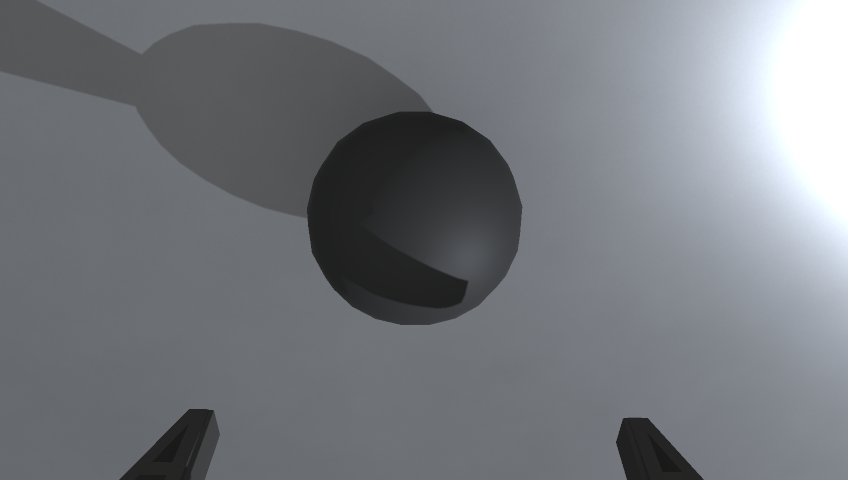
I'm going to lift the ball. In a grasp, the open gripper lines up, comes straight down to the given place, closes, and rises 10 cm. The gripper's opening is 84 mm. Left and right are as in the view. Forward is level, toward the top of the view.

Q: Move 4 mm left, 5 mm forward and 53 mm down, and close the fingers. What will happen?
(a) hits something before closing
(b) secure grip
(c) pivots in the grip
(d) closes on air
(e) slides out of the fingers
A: b
